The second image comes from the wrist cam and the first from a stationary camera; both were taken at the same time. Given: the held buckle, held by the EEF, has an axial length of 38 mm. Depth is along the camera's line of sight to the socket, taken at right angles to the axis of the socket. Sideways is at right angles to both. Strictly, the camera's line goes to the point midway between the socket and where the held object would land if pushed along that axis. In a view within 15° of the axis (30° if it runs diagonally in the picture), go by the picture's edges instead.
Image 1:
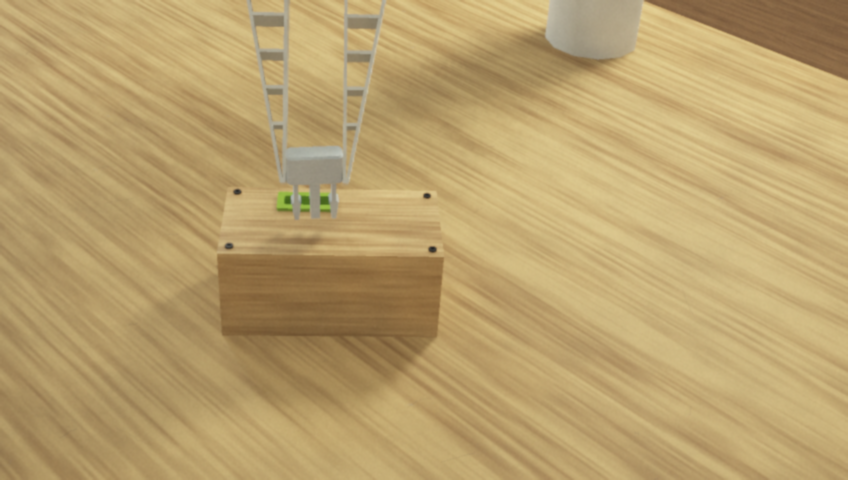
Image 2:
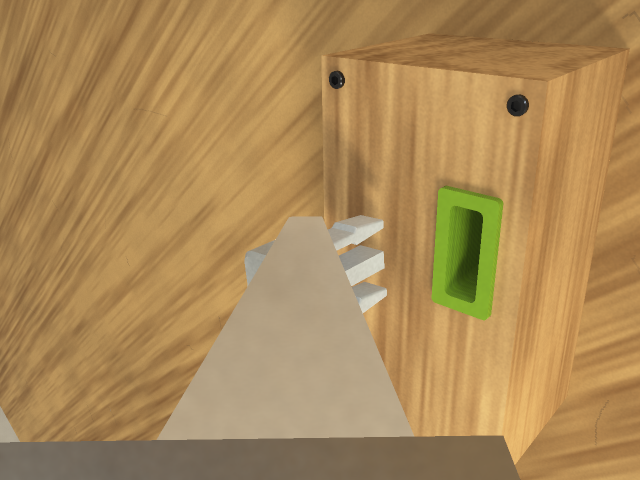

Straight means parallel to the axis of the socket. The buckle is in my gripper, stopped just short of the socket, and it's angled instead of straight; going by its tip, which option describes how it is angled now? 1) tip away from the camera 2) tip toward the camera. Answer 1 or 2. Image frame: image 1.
1

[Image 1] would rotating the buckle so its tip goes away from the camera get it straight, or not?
no

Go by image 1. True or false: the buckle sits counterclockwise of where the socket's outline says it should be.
True.

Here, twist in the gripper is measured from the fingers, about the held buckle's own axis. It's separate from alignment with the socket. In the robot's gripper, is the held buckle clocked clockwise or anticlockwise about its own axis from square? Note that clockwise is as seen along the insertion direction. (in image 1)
anticlockwise

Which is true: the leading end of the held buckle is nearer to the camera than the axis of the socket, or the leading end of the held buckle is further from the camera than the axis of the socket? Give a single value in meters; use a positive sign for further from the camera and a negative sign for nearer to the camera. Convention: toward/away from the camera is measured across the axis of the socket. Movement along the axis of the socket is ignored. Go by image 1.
-0.0223

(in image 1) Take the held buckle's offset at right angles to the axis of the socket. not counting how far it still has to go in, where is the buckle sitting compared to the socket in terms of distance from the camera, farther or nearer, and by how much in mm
nearer, 22.3 mm

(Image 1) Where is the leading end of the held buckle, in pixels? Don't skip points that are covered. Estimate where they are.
[315, 214]

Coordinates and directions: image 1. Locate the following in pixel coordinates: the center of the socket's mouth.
[307, 200]

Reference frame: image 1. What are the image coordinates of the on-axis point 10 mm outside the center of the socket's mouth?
[307, 184]

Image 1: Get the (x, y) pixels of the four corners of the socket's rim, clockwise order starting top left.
[284, 195], [330, 196], [330, 205], [283, 204]

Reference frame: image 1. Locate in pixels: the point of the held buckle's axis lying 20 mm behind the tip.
[314, 182]

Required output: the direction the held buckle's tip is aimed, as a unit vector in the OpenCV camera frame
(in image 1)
[-0.05, 0.78, 0.62]

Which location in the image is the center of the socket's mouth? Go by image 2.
[462, 255]

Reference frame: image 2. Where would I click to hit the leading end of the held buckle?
[373, 255]

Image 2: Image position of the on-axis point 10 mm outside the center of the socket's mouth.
[441, 270]

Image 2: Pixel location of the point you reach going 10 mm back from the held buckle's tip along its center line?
[348, 269]

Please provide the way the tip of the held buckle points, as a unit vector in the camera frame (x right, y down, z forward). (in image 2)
[0.68, -0.31, 0.66]

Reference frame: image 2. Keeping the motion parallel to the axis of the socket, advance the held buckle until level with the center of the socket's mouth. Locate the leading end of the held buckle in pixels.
[386, 247]

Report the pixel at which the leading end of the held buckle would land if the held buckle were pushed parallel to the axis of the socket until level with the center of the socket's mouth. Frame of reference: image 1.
[315, 224]
